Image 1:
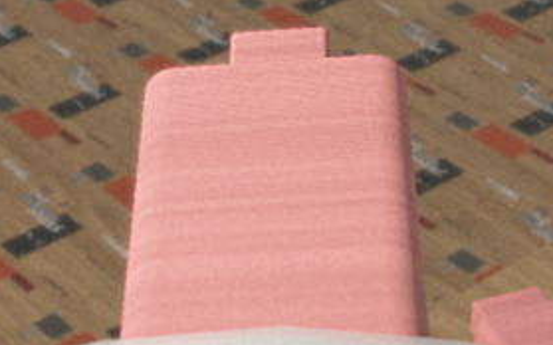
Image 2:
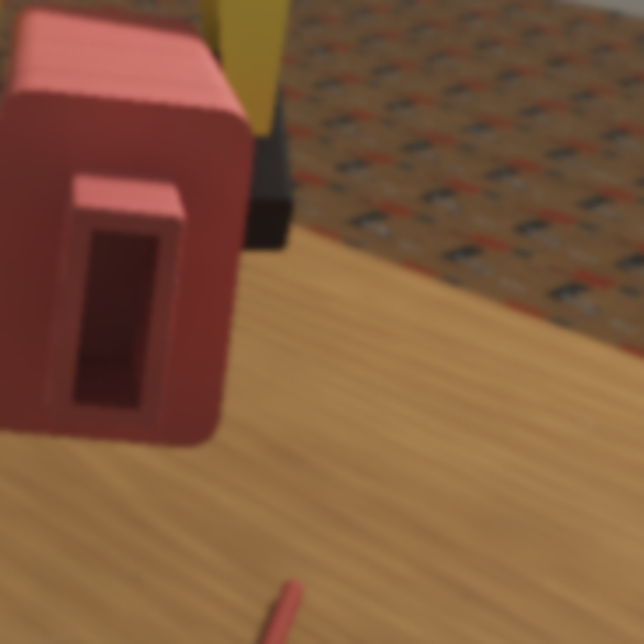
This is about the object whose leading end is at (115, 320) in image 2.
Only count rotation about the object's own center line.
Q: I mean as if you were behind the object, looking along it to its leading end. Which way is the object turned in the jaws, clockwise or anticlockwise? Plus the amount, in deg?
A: 5 degrees anticlockwise
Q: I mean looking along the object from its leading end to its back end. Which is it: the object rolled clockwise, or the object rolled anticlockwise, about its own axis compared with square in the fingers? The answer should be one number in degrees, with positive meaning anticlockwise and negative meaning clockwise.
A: -5
